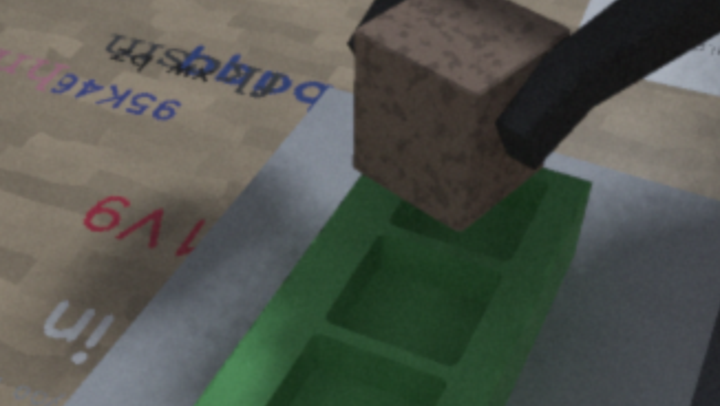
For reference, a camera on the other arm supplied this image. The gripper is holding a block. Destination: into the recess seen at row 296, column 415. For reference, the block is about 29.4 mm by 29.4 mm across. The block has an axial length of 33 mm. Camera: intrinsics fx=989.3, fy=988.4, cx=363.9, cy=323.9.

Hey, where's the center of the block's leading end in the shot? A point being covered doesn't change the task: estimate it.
(448, 167)
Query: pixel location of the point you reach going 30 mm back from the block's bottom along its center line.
(462, 41)
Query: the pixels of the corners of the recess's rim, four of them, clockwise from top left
(380, 232), (504, 273), (455, 368), (322, 320)
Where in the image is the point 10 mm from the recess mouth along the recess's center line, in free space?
(418, 264)
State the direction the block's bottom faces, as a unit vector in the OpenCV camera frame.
[-0.02, 0.66, 0.75]
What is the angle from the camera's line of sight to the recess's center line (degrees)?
43°
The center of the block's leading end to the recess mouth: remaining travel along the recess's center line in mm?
25.5 mm
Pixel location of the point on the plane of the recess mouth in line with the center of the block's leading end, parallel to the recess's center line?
(439, 254)
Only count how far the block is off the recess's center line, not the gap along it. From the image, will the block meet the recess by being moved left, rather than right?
Yes
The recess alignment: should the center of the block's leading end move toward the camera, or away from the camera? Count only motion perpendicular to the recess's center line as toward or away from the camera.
toward
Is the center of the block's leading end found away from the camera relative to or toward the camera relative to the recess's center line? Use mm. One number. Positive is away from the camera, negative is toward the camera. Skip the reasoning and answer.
+14.0
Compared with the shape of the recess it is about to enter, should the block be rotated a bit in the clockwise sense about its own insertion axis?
No
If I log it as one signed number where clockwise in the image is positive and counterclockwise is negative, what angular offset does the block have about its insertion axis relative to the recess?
18°
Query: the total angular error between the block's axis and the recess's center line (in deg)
0°
